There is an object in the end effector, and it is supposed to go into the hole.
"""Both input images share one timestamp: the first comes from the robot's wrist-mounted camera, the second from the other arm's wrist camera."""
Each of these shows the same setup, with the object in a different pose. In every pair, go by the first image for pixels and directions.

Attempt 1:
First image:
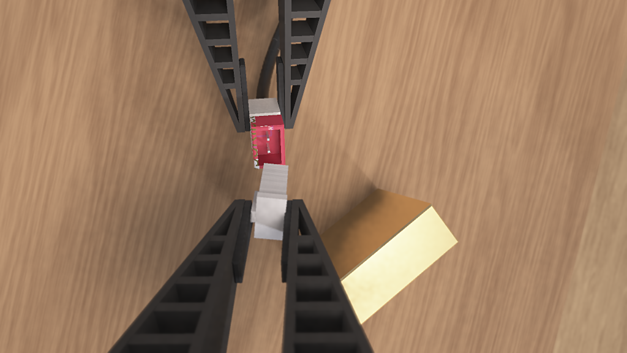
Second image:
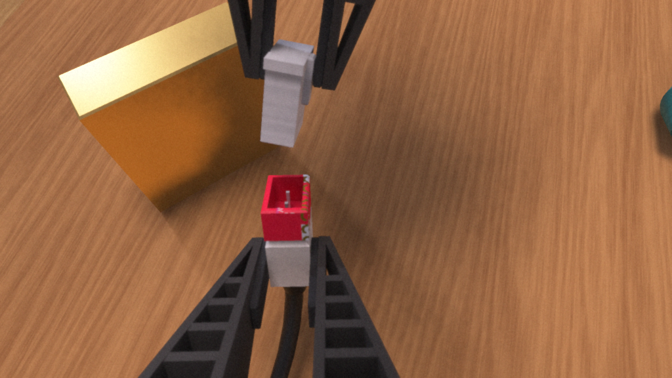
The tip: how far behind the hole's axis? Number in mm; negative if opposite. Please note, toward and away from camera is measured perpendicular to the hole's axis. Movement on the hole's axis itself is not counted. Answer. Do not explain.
4.1
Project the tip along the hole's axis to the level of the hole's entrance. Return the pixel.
(270,159)
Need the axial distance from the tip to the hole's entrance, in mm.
12.2 mm

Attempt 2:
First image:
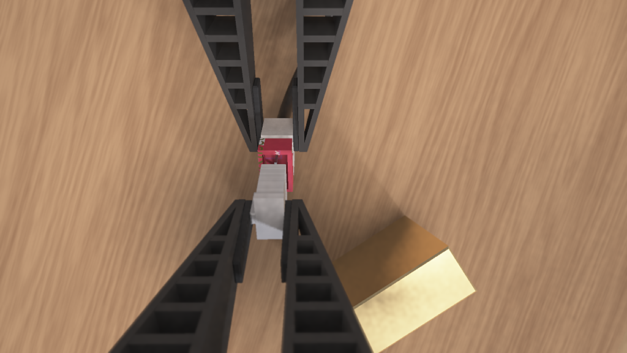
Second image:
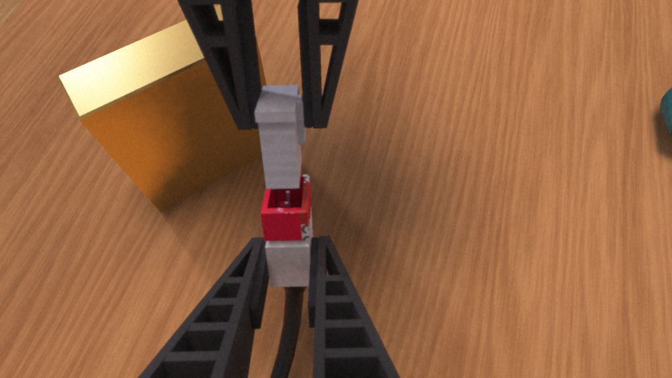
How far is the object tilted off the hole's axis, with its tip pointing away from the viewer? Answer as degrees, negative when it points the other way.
0.0
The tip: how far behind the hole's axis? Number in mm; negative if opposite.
0.0
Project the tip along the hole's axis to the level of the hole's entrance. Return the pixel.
(275,172)
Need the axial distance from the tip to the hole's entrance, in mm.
4.5 mm

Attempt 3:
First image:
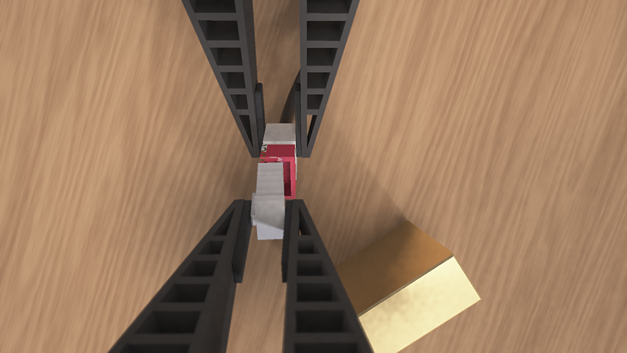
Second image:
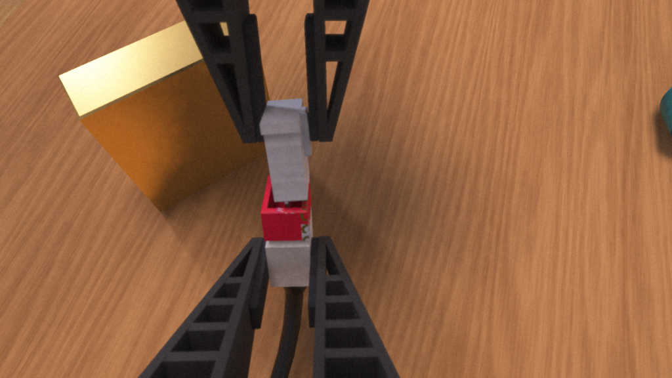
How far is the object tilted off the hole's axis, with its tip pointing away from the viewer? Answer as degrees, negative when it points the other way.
-3.4
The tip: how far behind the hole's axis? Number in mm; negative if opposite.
-1.2
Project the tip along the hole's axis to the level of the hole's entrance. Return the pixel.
(272,174)
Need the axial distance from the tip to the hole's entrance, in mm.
2.0 mm

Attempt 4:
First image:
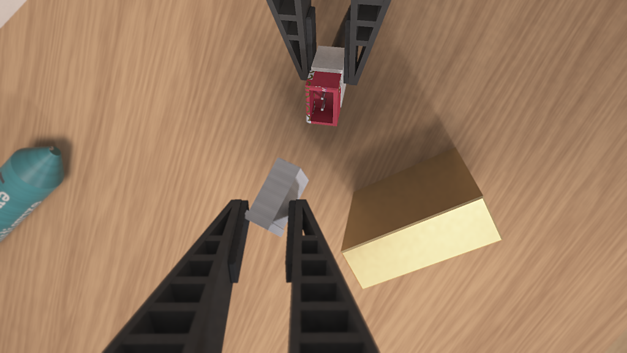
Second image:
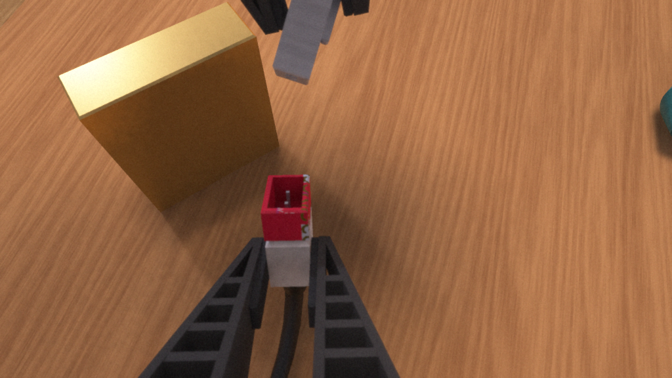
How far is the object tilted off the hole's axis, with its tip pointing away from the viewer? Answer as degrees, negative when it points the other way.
-30.8
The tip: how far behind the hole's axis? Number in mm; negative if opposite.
0.8
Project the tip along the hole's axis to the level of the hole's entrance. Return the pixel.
(312,107)
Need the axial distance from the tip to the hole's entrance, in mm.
25.7 mm

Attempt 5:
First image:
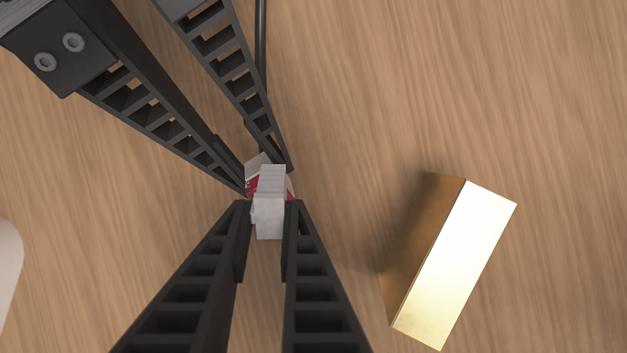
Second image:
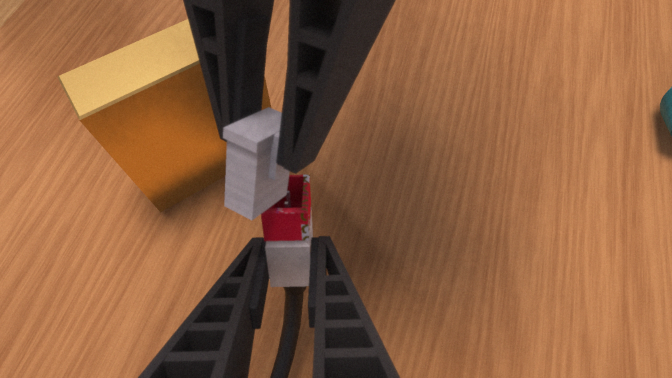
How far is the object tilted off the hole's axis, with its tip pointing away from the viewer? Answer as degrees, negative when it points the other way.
-5.0
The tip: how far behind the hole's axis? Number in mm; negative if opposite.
-9.1
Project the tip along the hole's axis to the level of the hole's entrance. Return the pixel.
(273,176)
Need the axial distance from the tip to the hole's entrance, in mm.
3.0 mm
